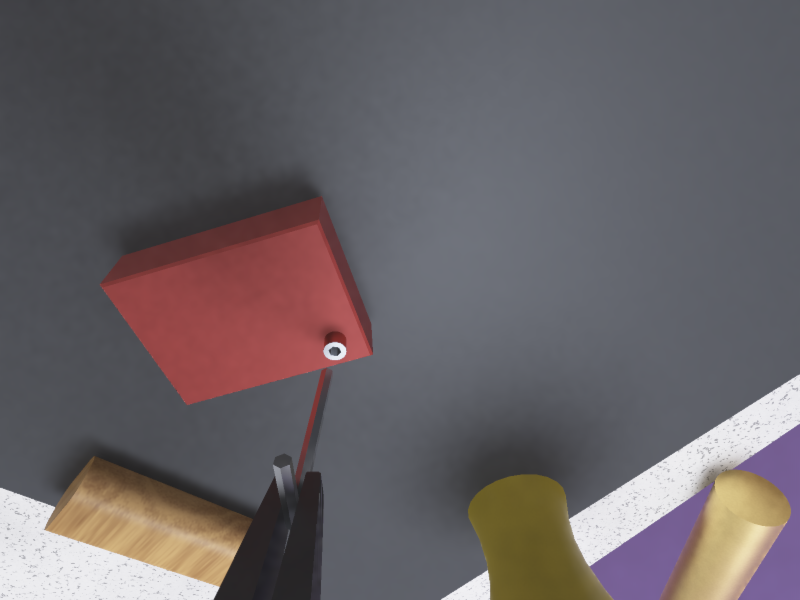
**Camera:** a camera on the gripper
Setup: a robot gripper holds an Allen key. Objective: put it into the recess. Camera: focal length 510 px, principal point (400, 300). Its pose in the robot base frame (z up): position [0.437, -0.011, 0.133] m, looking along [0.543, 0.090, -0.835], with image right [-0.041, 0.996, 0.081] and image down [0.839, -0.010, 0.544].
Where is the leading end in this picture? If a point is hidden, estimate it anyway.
(327, 372)
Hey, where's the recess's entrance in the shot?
(334, 351)
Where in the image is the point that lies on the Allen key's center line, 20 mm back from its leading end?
(314, 426)
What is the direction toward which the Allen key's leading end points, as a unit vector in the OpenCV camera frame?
[0.02, -0.51, 0.86]
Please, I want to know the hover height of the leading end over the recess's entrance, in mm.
6.5
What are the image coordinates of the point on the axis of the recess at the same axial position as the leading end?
(334, 367)
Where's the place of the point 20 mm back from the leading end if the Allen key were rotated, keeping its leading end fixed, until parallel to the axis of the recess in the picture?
(324, 429)
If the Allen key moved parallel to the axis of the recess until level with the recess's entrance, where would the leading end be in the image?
(328, 356)
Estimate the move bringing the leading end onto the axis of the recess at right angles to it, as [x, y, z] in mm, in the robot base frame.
[-1.8, 1.8, 0.0]
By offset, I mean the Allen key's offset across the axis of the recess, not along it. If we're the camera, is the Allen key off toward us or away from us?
away from us
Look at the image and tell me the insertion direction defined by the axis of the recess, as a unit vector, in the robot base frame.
[0.00, 0.00, -1.00]
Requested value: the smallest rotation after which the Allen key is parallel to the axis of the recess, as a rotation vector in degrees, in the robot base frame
[-6, 2, 0]
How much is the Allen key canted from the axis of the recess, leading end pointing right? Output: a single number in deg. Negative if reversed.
6
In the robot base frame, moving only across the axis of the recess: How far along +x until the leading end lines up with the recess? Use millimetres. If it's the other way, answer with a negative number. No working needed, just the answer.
-1.8
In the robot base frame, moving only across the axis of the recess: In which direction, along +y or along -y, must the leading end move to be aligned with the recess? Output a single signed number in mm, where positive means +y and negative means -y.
1.8
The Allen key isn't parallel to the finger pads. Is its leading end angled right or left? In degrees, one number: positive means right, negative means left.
0
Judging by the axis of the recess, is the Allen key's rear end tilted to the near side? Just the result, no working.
yes
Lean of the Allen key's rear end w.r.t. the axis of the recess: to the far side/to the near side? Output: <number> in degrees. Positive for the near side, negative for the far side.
2
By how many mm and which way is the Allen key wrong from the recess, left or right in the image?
1.7 mm left
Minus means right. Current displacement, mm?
1.7 mm
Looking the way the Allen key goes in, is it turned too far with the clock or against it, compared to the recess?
With it
